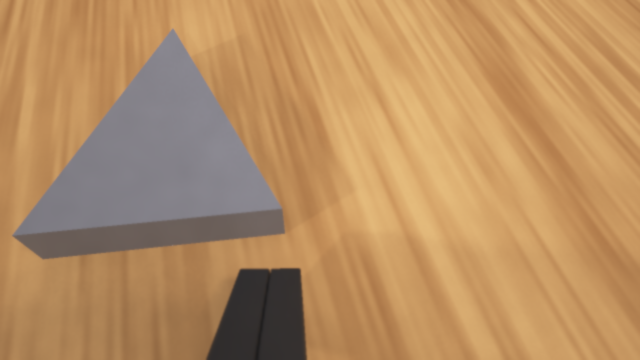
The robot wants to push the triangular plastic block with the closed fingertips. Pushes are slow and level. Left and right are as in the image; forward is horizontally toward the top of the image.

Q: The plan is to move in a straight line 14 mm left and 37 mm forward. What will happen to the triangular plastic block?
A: It slides, and turns counterclockwise by about 15° (seen from above).

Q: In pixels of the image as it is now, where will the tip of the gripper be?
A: (232, 177)

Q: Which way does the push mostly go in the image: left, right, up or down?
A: up

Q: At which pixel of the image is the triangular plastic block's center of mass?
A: (167, 156)

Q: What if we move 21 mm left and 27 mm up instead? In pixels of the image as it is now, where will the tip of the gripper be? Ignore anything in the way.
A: (149, 256)

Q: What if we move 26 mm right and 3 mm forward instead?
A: (377, 291)
